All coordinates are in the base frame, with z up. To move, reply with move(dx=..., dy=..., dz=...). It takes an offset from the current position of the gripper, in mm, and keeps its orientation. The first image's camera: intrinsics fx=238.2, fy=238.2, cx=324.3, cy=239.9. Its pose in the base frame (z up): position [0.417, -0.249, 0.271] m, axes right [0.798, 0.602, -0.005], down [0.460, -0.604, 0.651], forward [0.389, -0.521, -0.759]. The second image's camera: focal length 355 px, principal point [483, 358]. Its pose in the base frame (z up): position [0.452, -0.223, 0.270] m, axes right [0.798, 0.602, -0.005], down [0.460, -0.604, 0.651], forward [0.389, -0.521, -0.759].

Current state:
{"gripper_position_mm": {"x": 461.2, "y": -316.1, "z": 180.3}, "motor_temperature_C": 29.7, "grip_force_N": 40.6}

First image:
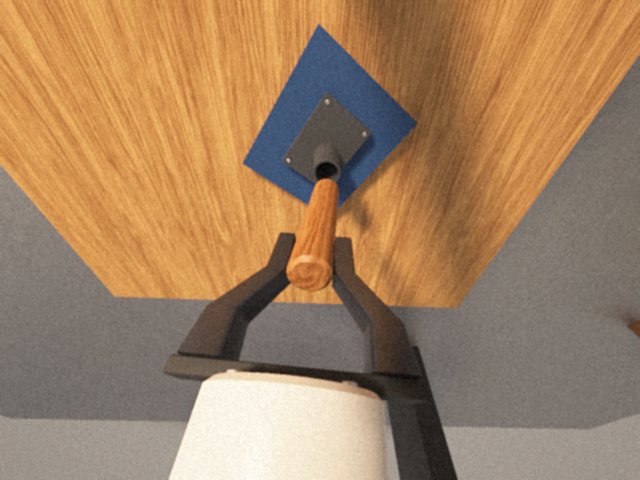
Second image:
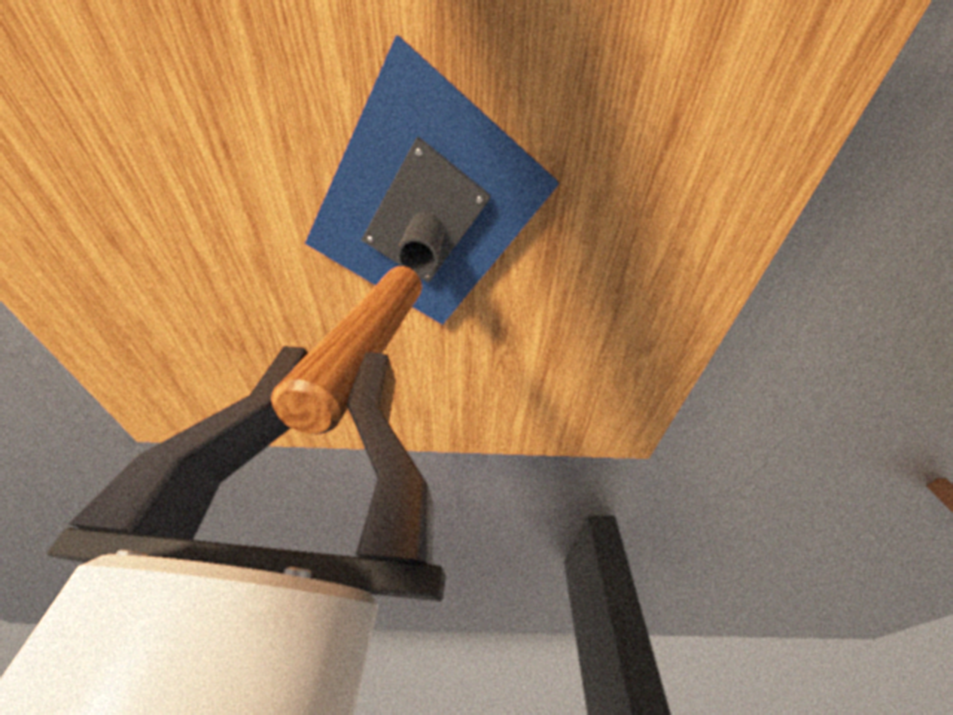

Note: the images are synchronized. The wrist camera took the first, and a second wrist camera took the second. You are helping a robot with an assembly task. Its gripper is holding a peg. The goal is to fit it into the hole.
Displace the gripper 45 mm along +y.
move(dx=0.0, dy=45.0, dz=0.0)
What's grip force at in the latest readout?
40.6 N
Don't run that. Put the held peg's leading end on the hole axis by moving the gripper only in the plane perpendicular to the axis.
move(dx=2.5, dy=-3.0, dz=0.0)
